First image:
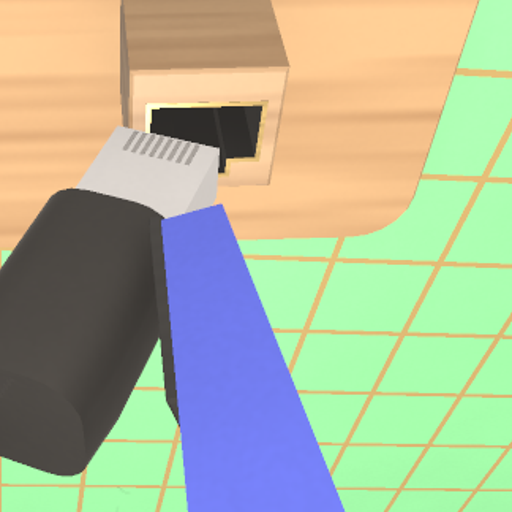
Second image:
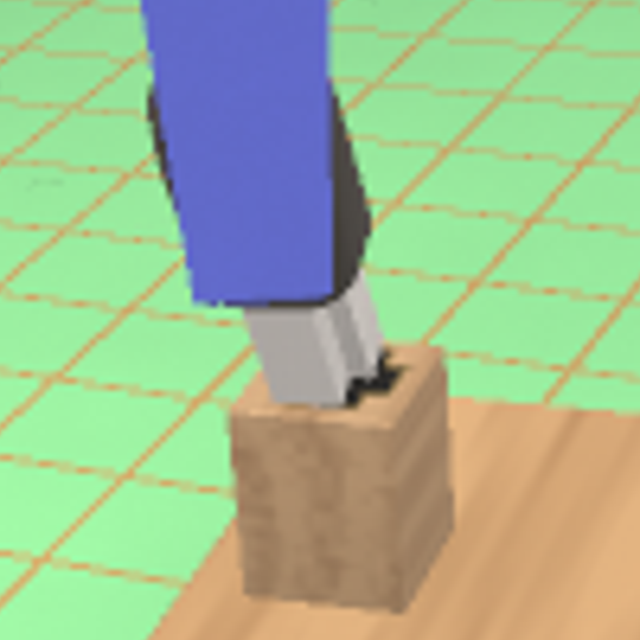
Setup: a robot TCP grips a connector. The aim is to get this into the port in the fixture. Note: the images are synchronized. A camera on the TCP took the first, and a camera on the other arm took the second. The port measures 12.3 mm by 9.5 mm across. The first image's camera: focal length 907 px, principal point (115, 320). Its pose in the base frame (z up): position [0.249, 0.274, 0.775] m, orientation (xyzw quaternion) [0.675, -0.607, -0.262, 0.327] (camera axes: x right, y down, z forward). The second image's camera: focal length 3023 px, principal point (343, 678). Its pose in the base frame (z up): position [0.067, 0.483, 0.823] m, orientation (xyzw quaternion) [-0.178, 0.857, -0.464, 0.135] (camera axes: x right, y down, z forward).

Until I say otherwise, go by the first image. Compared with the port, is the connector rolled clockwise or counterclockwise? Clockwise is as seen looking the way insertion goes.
counterclockwise
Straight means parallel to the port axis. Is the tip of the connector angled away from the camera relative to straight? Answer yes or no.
yes
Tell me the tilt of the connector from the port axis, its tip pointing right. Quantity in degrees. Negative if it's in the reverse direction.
24.7
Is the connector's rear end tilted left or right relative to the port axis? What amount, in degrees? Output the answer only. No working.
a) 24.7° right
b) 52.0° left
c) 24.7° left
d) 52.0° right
c
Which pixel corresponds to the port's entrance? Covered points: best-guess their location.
(204, 133)
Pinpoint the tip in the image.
(168, 160)
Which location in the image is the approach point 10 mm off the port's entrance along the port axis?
(214, 193)
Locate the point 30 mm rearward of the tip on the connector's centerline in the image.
(50, 358)
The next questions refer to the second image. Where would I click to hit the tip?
(322, 357)
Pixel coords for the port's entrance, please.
(337, 375)
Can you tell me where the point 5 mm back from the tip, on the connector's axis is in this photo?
(311, 323)
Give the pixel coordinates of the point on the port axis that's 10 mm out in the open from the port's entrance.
(330, 280)
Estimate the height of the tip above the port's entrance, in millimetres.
4.1 mm
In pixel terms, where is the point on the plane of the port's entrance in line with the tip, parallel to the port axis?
(325, 396)
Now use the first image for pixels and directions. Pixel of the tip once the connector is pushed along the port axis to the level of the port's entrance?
(165, 136)
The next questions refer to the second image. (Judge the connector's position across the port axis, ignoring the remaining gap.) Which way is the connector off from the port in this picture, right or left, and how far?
Left, 1.3 mm
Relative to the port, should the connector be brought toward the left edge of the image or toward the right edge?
It should be brought toward the right edge.
